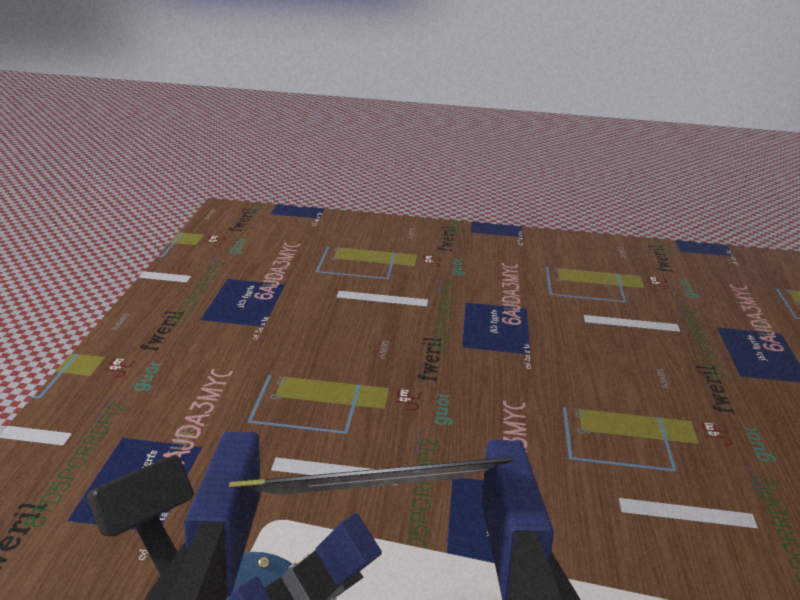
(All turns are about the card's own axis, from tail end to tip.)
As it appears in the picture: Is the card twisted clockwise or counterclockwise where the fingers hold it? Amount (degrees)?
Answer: Counterclockwise, 7°

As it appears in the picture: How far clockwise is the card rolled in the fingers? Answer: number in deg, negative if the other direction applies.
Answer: -7

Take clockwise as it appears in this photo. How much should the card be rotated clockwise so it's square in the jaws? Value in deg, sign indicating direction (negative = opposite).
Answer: 7
